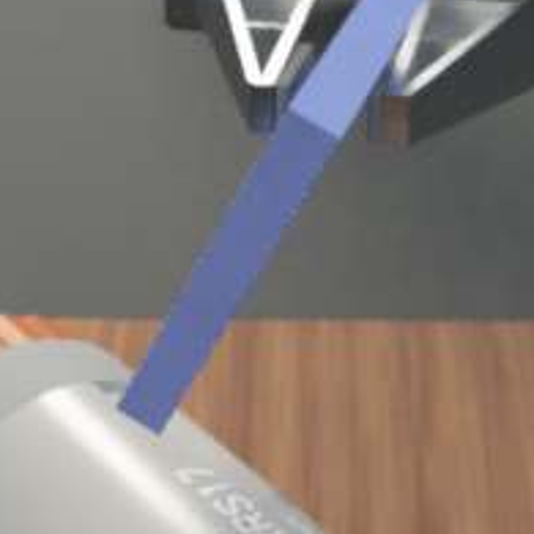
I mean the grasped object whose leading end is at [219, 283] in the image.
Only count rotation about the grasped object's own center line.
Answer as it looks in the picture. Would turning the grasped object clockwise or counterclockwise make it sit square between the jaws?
counterclockwise
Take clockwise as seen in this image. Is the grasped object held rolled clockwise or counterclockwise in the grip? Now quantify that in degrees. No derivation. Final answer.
clockwise, 27 degrees
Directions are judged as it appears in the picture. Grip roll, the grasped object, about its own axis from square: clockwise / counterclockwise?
clockwise
